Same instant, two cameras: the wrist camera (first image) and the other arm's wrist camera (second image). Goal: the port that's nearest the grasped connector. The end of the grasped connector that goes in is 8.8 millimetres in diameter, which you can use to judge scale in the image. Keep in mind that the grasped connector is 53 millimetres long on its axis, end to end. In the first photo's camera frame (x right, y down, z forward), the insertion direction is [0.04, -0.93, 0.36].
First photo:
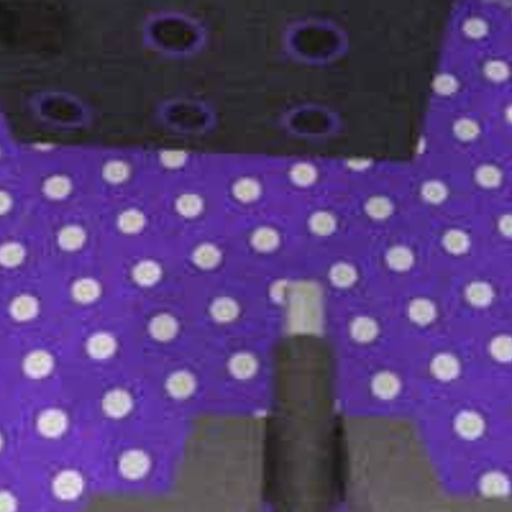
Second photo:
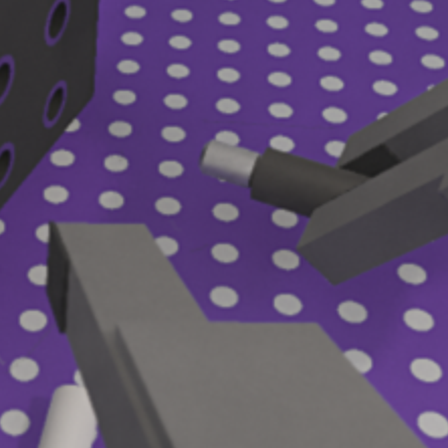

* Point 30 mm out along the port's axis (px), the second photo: (163, 141)
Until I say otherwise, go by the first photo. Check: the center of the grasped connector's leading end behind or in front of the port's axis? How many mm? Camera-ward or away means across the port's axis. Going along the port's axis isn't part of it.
0.0 mm
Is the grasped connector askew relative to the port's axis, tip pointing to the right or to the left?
Left
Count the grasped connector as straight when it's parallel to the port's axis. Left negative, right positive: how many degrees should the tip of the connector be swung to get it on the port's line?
2°
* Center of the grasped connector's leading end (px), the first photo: (304, 284)
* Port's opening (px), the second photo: (55, 104)
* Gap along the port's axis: 40.3 mm
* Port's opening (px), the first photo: (311, 122)
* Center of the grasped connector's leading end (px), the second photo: (203, 154)
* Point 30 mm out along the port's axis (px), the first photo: (306, 240)
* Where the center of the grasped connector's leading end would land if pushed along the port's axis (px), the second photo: (55, 104)
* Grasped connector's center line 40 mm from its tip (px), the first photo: (303, 472)
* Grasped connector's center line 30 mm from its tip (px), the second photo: (327, 194)
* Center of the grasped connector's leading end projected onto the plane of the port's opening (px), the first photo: (311, 122)
